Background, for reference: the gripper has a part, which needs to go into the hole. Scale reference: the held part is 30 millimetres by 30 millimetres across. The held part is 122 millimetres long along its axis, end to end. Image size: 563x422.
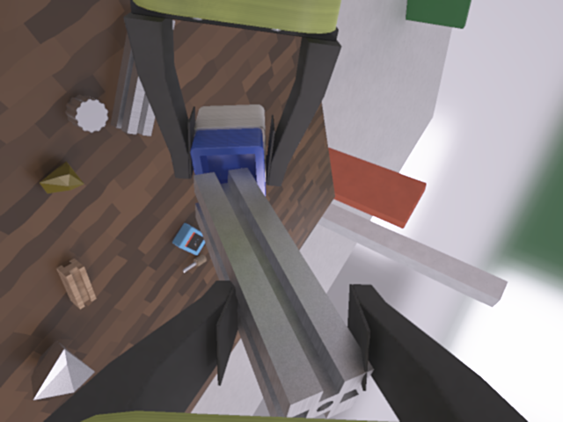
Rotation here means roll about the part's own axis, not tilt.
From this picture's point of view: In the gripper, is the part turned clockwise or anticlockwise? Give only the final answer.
Clockwise

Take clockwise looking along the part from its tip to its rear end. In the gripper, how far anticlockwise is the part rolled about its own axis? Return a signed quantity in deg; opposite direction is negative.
8

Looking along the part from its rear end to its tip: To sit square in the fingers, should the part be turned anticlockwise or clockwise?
Anticlockwise
